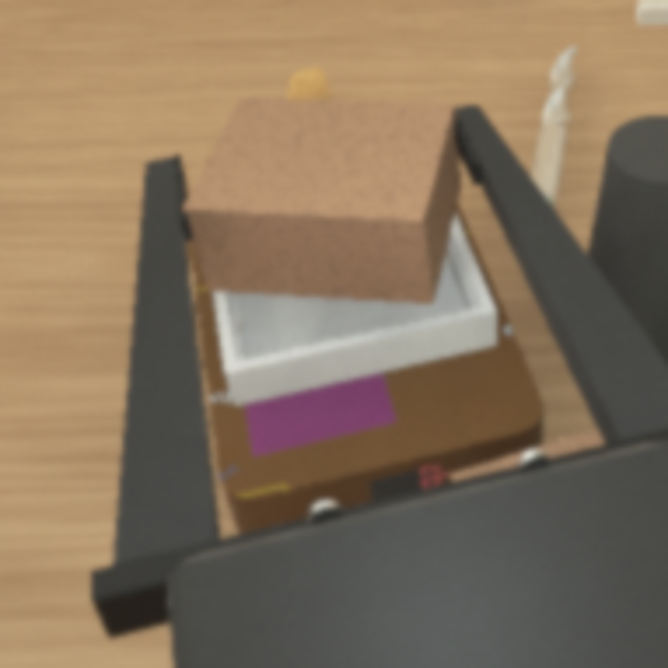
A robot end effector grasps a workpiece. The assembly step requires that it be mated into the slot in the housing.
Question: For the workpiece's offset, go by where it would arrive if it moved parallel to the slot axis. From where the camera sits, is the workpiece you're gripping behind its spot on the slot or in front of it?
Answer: Behind

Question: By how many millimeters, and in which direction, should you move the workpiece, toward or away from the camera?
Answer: 2 mm toward the camera

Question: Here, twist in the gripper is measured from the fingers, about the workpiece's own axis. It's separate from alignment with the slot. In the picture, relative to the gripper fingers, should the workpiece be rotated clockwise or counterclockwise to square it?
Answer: It should be rotated counterclockwise.

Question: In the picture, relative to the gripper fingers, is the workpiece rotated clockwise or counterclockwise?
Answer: It's rotated clockwise.

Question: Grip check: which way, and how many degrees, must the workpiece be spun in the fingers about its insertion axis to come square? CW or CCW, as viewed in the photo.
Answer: CCW 24°

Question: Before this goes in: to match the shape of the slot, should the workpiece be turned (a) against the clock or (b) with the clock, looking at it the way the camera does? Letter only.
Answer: a

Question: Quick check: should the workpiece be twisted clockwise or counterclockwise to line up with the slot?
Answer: counterclockwise
